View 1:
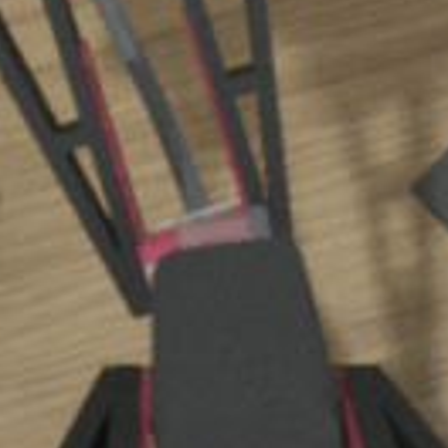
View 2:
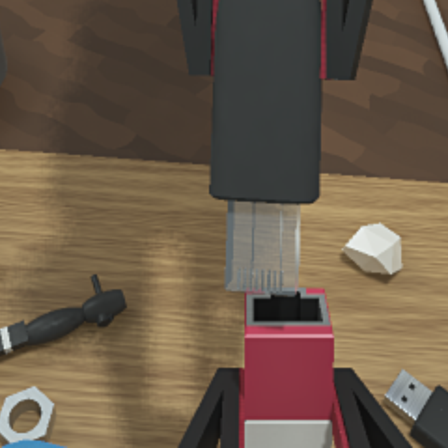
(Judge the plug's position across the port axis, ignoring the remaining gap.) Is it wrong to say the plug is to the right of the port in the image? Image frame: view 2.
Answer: Yes

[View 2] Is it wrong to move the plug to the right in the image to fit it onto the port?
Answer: No

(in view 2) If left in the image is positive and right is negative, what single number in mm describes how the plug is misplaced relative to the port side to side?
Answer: +4 mm

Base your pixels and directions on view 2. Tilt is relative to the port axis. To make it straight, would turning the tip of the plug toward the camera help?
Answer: No

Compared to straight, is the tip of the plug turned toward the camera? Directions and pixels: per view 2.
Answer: Yes

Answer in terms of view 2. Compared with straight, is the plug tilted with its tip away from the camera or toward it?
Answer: It's tilted with its tip toward the camera.

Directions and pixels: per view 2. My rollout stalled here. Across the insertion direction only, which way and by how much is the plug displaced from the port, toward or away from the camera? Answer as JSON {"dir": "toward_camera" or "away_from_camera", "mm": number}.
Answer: {"dir": "toward_camera", "mm": 7}

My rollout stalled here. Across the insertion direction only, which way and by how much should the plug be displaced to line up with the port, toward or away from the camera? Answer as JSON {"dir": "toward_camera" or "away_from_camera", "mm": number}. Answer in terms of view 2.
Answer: {"dir": "away_from_camera", "mm": 7}
